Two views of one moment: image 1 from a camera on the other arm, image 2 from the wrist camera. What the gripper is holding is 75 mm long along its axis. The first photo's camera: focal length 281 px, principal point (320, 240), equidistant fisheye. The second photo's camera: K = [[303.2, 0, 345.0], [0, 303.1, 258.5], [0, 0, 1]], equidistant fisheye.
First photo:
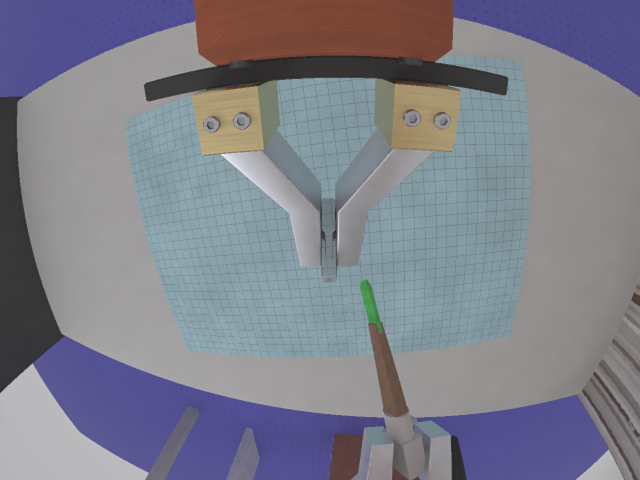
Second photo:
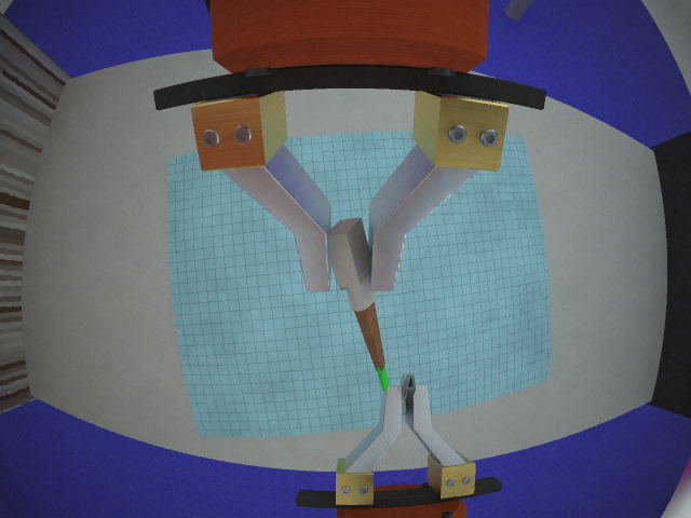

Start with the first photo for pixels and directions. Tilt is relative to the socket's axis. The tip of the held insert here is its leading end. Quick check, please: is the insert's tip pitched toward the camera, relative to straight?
Yes
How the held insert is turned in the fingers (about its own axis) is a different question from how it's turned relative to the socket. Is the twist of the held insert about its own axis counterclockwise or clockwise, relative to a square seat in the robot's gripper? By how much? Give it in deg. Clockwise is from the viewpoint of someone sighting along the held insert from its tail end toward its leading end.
Clockwise, 19 deg
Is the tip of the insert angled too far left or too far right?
Too far left
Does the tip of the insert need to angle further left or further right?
Further right
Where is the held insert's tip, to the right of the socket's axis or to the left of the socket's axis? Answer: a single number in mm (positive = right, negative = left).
11.1
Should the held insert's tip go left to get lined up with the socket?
Yes
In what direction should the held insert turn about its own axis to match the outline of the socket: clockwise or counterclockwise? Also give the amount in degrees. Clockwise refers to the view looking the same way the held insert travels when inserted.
Counterclockwise, 18 deg
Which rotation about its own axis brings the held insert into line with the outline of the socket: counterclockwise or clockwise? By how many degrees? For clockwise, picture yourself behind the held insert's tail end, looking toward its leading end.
Counterclockwise, 18 deg
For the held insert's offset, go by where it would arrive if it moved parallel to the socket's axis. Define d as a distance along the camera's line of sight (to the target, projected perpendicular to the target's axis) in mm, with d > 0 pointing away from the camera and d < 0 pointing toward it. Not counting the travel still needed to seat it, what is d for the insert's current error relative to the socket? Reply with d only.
-3.8
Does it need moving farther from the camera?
Yes.
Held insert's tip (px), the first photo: (363, 280)
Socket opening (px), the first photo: (329, 280)
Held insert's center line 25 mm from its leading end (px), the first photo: (382, 354)
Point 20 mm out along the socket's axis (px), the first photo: (329, 341)
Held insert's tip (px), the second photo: (386, 388)
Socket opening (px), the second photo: (409, 380)
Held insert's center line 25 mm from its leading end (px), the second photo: (375, 347)
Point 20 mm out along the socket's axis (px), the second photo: (416, 354)
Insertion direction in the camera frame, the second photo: [0.01, 0.81, 0.58]
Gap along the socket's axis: 1.2 mm
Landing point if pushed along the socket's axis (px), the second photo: (386, 390)
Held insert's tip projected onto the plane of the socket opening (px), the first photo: (363, 276)
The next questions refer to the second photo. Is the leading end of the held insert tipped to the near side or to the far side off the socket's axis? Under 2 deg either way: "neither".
Near side
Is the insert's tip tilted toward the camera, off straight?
Yes.
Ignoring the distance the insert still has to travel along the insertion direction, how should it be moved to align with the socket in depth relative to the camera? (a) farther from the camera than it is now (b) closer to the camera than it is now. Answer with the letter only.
a
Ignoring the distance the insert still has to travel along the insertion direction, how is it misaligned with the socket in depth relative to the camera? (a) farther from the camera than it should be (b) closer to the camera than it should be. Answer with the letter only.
b
